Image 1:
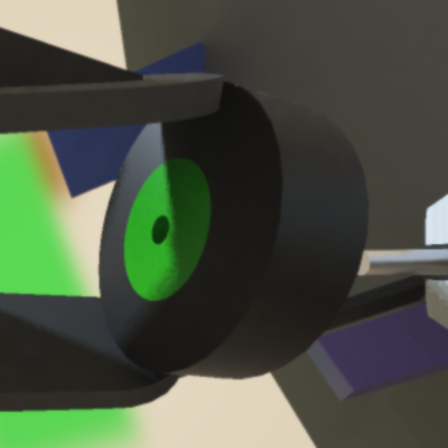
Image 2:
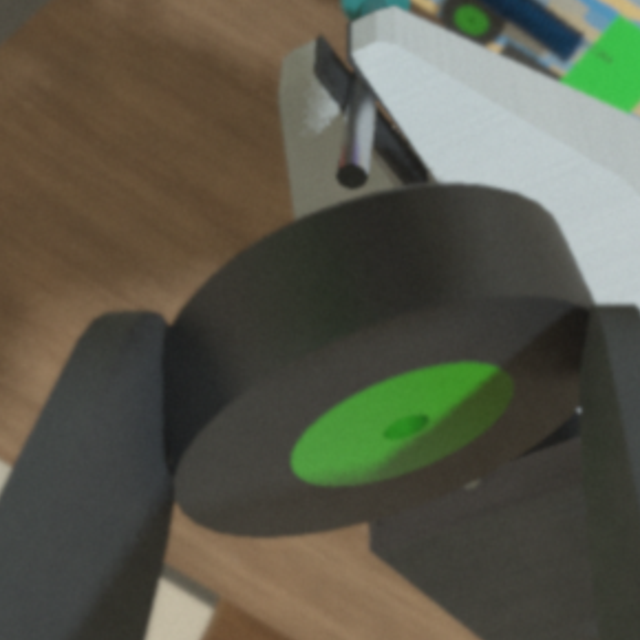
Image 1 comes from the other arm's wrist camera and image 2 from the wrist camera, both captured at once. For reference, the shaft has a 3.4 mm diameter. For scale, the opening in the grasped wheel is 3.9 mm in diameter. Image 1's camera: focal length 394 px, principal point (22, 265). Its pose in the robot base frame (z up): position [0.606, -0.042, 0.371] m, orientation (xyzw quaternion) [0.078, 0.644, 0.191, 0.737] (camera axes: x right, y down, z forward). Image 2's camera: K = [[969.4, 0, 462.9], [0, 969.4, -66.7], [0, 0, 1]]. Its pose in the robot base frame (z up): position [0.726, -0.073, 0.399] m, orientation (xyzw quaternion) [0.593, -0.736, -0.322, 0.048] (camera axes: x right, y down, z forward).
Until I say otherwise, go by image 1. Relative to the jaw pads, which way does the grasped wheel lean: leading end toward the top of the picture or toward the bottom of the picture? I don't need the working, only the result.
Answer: Down

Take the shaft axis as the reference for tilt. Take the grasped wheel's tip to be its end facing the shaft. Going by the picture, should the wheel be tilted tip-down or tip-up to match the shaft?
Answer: tip-up

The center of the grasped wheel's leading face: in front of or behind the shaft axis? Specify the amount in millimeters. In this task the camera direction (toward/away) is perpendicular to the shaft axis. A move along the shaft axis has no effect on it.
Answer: In front, 2 mm

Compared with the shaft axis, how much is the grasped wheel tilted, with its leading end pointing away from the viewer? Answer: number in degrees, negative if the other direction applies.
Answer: 22

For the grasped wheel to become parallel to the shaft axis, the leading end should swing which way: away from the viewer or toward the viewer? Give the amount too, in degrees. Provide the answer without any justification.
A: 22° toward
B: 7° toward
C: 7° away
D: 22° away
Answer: A

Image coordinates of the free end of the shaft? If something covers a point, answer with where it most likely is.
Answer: (360, 262)

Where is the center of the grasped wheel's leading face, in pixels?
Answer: (228, 243)

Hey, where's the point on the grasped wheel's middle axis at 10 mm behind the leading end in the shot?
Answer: (164, 230)

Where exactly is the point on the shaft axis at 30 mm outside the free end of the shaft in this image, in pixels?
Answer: (131, 264)

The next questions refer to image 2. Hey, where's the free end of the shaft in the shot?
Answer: (351, 176)

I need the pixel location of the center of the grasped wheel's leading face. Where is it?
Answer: (372, 307)

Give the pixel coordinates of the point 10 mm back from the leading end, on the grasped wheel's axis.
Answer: (403, 419)

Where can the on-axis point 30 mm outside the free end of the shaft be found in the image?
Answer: (316, 435)

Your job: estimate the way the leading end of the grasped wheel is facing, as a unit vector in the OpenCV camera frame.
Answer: [-0.32, -0.63, 0.71]

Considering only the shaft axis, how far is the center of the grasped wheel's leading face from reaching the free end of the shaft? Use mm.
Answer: 17 mm

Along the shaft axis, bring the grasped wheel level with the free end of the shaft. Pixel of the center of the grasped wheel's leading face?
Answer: (383, 178)

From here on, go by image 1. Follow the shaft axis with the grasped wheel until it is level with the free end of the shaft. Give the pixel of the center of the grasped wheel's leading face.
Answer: (370, 241)
